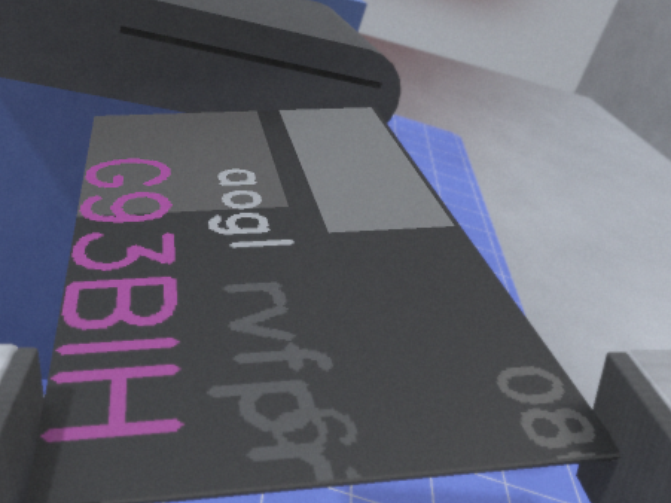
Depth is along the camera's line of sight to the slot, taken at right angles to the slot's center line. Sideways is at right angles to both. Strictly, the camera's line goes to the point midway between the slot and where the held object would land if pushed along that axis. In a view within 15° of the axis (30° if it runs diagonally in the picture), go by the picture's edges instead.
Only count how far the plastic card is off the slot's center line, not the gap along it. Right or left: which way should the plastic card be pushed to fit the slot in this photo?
It should be pushed to the right.
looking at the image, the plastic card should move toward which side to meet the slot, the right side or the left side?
the right side
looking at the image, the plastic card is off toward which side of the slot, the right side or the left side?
the left side
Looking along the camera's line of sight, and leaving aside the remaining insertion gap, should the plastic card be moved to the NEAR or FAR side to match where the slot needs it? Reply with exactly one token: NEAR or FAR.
NEAR
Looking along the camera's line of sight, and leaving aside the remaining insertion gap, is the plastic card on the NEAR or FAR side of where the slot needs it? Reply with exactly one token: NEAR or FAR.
FAR
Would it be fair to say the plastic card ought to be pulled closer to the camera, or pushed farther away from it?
pulled
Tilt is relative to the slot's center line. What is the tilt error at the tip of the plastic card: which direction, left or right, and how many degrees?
Right, 3°
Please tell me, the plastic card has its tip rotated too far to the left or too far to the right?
Too far to the right.
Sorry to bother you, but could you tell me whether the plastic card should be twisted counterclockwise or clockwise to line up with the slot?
Clockwise
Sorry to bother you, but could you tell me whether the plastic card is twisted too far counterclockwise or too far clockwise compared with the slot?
Counterclockwise
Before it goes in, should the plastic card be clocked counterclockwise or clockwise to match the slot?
clockwise
